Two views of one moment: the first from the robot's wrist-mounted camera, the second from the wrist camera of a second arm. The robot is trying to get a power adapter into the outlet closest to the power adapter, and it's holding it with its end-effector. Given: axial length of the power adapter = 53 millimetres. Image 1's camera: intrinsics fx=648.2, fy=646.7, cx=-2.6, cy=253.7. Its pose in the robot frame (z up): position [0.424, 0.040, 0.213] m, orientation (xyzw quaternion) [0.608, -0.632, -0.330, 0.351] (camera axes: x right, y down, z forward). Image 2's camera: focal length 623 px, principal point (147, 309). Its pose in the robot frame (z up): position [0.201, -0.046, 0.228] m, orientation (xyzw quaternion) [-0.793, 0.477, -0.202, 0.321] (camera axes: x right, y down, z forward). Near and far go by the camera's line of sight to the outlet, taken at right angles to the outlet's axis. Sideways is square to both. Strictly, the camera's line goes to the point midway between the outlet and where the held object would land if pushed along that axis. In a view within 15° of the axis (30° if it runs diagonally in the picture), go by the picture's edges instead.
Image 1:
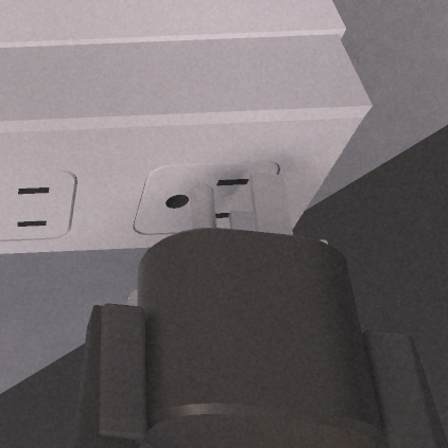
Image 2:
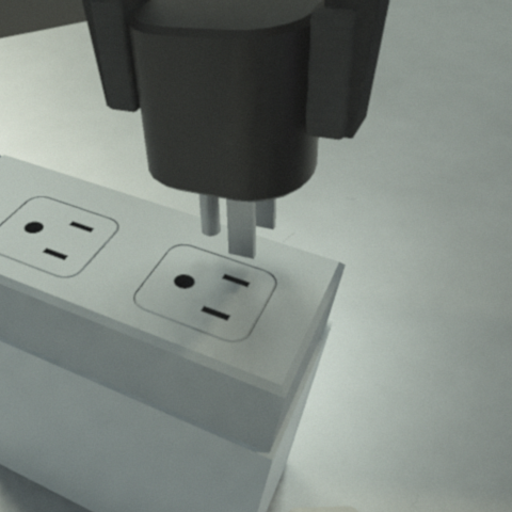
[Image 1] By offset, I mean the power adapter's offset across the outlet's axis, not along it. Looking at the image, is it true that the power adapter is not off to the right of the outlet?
No

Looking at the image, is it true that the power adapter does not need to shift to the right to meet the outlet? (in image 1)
Yes

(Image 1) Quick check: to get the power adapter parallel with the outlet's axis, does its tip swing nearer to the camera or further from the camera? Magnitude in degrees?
4° nearer

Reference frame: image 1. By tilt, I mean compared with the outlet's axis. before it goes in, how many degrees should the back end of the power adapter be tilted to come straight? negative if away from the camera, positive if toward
-4°

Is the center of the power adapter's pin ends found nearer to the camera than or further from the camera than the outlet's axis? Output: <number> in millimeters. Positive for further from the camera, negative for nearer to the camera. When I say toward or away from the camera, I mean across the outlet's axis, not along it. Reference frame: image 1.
-11

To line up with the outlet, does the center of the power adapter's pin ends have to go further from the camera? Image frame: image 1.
Yes

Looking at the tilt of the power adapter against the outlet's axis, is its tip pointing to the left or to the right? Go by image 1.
Right

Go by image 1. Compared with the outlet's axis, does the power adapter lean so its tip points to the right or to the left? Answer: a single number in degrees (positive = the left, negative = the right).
-8
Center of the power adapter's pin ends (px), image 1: (229, 192)
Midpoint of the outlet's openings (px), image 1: (202, 200)
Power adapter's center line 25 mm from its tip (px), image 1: (240, 296)
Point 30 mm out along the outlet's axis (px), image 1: (233, 316)
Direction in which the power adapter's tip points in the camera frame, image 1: [0.11, -0.83, 0.54]
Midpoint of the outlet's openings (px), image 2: (206, 289)
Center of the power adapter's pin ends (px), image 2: (233, 236)
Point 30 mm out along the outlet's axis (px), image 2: (218, 184)
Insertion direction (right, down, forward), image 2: [-0.01, 0.70, 0.71]
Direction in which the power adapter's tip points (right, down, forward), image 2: [0.12, 0.75, 0.65]
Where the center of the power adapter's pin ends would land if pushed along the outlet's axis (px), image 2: (229, 260)
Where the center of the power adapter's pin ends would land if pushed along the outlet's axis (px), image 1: (221, 164)
